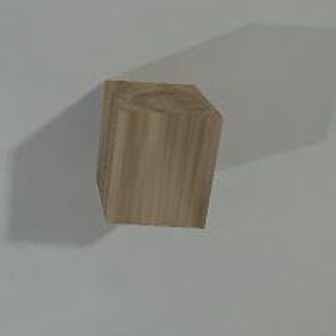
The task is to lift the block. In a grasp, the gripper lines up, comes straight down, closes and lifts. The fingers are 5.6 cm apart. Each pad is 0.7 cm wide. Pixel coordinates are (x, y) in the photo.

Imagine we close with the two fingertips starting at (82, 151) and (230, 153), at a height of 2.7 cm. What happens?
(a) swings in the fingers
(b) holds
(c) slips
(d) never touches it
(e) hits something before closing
b
